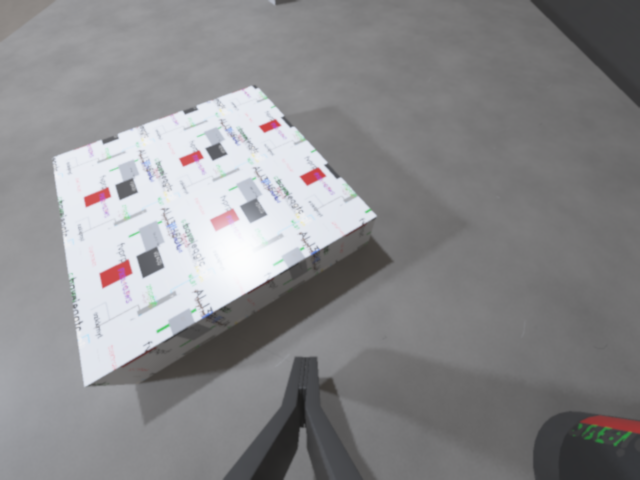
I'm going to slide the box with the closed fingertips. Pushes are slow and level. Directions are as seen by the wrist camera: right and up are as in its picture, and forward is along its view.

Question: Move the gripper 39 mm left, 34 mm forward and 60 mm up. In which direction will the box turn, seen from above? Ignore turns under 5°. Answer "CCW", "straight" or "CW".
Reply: straight

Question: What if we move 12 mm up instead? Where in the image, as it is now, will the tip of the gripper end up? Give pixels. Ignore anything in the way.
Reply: (306, 350)

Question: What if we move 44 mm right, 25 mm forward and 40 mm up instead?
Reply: (379, 288)

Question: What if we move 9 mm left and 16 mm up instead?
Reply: (290, 342)
